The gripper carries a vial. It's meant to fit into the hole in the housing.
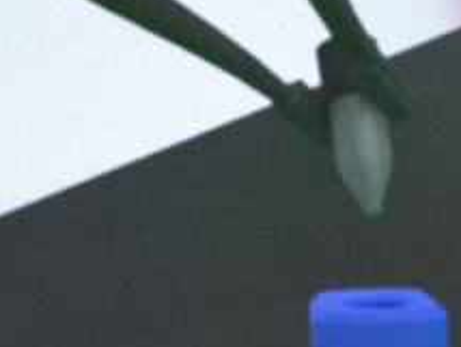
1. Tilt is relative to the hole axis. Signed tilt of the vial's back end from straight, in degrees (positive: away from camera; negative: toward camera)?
+13.7°

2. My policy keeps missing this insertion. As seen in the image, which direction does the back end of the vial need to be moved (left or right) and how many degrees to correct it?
Right, 8.1 degrees

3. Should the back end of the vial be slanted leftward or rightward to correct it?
It should be slanted rightward.

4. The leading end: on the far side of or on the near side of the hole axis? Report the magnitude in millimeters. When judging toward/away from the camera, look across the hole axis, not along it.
Unclear from this view: probably between 1.0 mm to the far side and 12.0 mm to the far side. I'd look again from closer, or from another side.

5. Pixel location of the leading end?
(372, 213)

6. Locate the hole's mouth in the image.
(378, 301)

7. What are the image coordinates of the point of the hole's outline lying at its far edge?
(378, 296)

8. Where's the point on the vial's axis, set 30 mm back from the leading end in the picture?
(352, 83)

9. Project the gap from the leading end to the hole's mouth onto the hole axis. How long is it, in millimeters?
19.0 mm

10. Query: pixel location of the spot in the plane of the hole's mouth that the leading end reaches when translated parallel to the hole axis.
(374, 297)

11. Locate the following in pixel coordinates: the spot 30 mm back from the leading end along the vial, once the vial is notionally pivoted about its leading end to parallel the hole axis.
(370, 72)
